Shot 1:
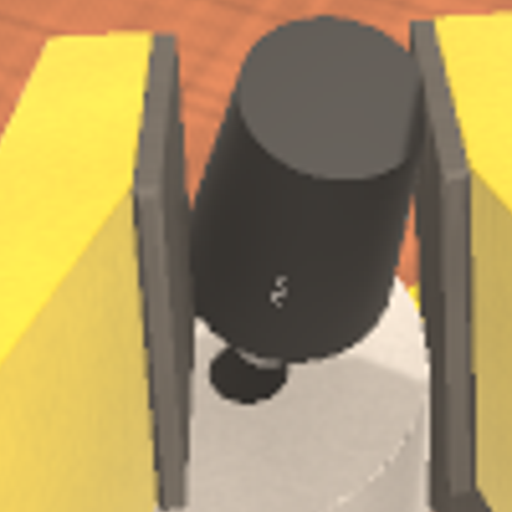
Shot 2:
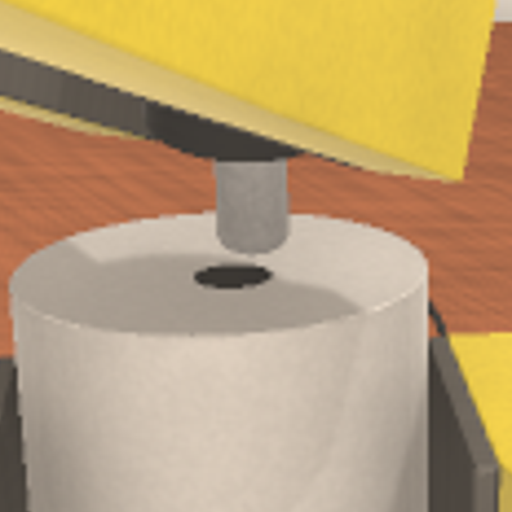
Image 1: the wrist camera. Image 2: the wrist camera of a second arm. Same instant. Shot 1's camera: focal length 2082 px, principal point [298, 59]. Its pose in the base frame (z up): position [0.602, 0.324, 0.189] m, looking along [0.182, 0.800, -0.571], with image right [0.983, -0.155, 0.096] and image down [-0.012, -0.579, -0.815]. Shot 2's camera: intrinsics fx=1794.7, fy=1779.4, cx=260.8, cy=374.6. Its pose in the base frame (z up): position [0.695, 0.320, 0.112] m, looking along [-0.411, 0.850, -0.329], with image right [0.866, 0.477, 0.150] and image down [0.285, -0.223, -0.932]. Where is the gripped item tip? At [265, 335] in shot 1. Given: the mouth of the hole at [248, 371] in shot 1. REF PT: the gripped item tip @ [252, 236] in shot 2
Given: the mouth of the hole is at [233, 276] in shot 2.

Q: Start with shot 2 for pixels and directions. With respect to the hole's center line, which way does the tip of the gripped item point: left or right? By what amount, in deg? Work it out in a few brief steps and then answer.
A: Tip at [252, 236]
10 mm back along its center line: [250, 130]
If it were straight, that would be at [248, 117]
The difference has a component of 1.4 px right
At about 12.6 px/mm, that's 1.4 / 12.6 = 0.1 mm
Its rear end leans asin(0.1 / 10) = 1° that way, so its tip points left
Final answer: 1° left

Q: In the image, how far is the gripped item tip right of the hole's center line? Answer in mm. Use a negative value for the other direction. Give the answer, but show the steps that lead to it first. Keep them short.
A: Tip at [252, 236], hole at [233, 276]
Gap along the axis ≈ 3.4 mm
Pushed straight in, it lands at [254, 276]
Its miss has a component of 21.4 px right
Scale that way ≈ 12.08 px/mm
Offset = 21.4 / 12.08 = 1.8 mm
Final answer: 1.8

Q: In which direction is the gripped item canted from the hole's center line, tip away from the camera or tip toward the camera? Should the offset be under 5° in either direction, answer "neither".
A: away

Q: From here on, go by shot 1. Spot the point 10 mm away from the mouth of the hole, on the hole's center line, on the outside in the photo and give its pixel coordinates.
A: [241, 291]

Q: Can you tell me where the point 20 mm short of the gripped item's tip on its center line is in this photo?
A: [301, 210]

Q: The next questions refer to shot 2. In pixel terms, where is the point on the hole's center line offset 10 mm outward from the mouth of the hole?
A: [227, 159]

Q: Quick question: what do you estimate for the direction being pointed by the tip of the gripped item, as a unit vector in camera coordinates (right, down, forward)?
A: [0.02, 0.80, 0.60]

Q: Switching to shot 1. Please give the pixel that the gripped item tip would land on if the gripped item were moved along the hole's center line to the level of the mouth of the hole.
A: [267, 362]

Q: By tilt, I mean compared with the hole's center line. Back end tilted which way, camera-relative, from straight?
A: Toward the camera.

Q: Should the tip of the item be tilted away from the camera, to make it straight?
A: No
